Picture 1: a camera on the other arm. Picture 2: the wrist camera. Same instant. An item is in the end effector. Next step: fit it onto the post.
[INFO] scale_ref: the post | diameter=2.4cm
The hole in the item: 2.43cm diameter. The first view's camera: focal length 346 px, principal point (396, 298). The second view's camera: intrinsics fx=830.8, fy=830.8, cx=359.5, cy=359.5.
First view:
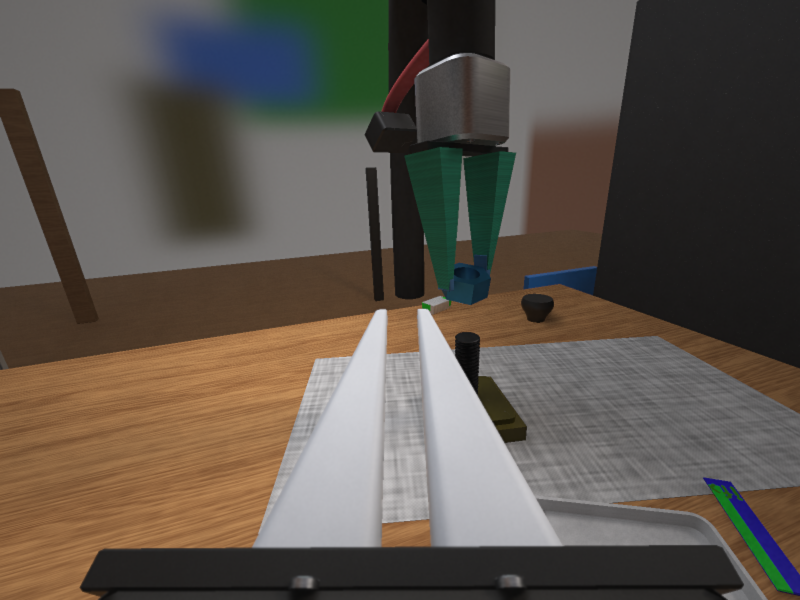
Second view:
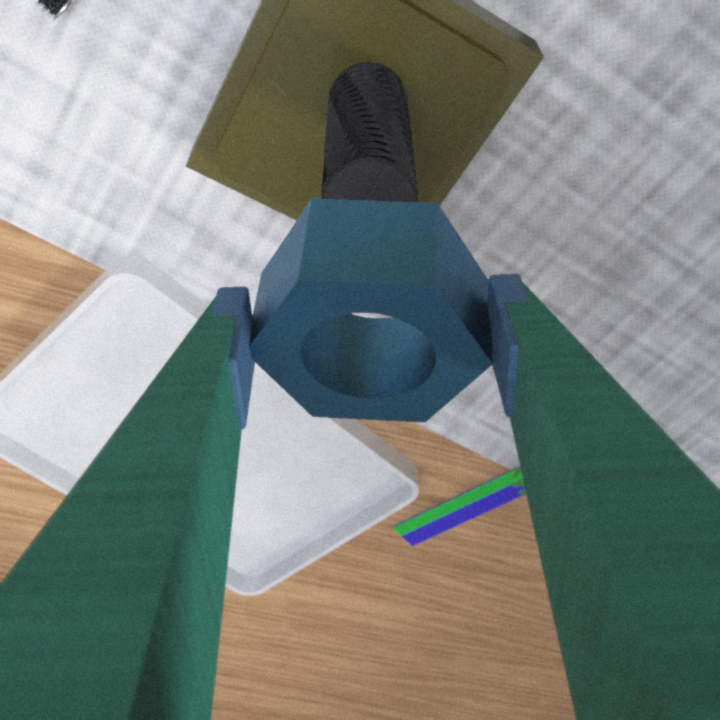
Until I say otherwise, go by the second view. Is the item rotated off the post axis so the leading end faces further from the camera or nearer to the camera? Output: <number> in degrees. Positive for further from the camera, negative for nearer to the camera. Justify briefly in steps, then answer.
If it were straight, the item would be seen about 34° from end-on
It's seen about 46° from end-on
Its back end leans 46 - 34 = 12° further from the camera, so its leading end points nearer to the camera
Answer: -12

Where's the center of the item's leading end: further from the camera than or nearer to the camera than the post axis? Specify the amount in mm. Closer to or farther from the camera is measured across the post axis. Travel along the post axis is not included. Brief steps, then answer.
The second view: leading end at (374, 276), post at (369, 203)
The first view: leading end at (463, 292), post at (467, 336)
Let g be the gap along the axis, d the offset away from the second view's camera, and s the offset to the right in the second view
s ≈ 0.9 mm
In the second view it looks 13.9 mm out along the axis: 0.48 g + 0.88 d = 13.9
In the first view it looks 40.2 mm out along the axis: 0.91 g - 0.27 d + 0.33 s = 40.2
Solving: g = 41.8 mm, d = -7.0 mm
Answer: nearer, 7.0 mm

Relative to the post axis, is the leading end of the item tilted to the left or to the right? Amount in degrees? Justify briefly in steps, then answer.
Leading end at (374, 276)
20 mm back along its center line: (367, 356)
If it were straight, that would be at (376, 340)
The difference has a component of 8.7 px to the left
At about 5.65 px/mm, that's 8.7 / 5.65 = 1.5 mm
Its back end leans asin(1.5 / 20) = 4° that way, so its leading end points to the right
Answer: right, 4°
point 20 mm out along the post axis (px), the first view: (468, 317)
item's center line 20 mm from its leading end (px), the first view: (466, 273)
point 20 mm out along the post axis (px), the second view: (370, 248)
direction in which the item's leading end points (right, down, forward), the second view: [0.07, -0.78, 0.62]
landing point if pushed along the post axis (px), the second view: (372, 176)
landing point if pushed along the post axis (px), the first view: (462, 334)
